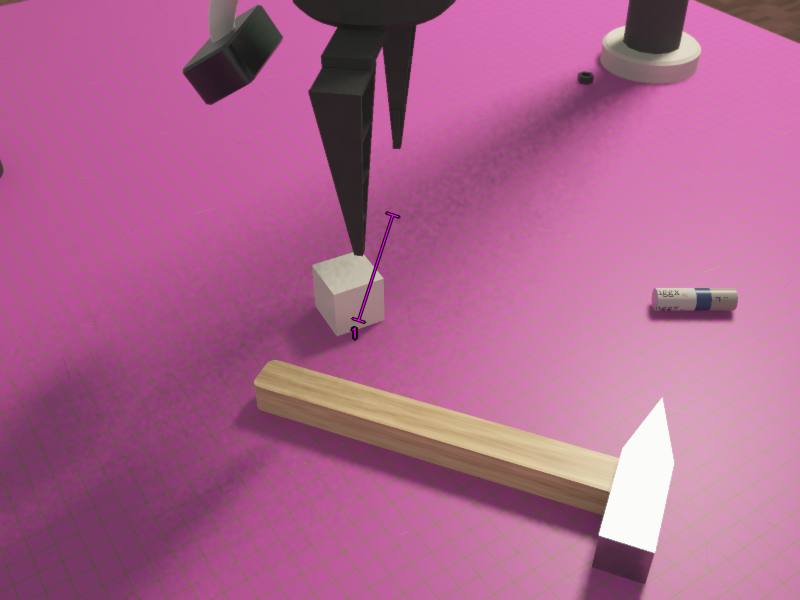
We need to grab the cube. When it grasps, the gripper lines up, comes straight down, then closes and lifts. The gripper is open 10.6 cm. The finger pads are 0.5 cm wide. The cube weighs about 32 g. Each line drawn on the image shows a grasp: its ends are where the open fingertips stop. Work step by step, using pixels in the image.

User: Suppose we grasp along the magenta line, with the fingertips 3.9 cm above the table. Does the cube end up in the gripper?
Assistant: Open fingertips: (358, 320) and (392, 215)
Way in: clear.
Between the pads: nothing. They close 0.6 cm short of it.
Answer: No.
